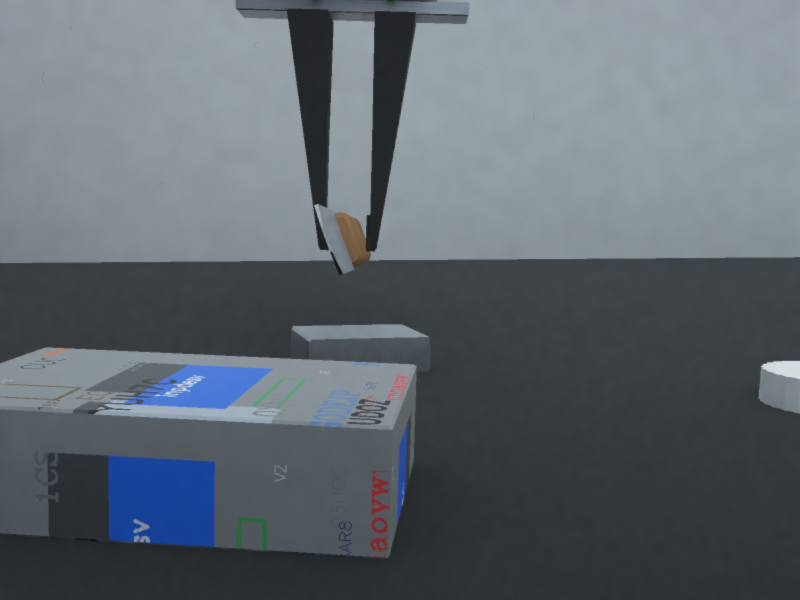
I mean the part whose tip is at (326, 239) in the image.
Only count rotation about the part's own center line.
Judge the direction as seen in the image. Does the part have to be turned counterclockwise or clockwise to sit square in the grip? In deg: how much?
Clockwise, 21°

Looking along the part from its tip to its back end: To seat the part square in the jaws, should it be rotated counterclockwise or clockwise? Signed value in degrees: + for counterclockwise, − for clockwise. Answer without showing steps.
-21

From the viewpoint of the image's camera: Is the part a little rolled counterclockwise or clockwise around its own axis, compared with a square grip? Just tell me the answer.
Counterclockwise

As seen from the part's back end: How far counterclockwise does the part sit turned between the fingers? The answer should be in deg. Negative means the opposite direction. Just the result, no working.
-21

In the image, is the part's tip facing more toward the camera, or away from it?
Toward
